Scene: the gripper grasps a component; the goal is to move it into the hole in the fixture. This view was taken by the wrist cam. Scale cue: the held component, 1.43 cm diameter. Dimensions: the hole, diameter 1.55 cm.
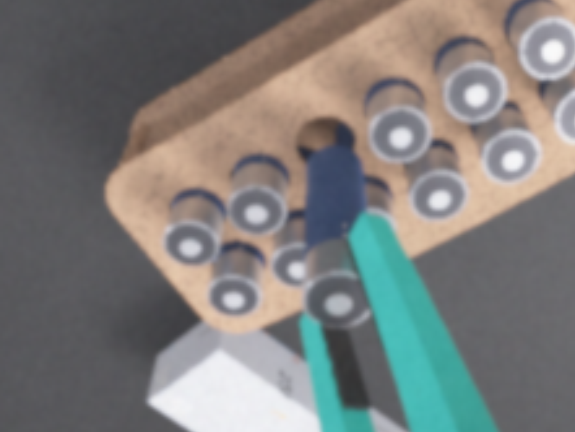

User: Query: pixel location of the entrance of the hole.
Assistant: (325, 143)
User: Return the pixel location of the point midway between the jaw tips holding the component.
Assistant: (341, 268)
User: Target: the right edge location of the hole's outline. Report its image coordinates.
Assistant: (356, 141)
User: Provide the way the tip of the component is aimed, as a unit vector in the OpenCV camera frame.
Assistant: [0.19, -0.41, 0.89]
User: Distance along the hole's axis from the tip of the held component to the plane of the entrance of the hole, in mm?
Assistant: 5.3 mm
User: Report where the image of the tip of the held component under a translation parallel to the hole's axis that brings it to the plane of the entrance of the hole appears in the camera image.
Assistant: (334, 158)
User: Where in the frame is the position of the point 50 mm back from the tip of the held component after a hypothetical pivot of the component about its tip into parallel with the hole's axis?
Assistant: (338, 301)
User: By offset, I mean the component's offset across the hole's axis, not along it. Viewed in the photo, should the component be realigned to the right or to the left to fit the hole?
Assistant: Left
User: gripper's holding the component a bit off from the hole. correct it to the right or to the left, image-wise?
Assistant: to the left
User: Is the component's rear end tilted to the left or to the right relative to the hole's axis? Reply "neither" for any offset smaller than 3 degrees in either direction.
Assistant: neither
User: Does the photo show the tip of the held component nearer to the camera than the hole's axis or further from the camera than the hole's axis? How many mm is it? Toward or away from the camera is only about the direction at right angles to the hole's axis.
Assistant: Further, 4.5 mm
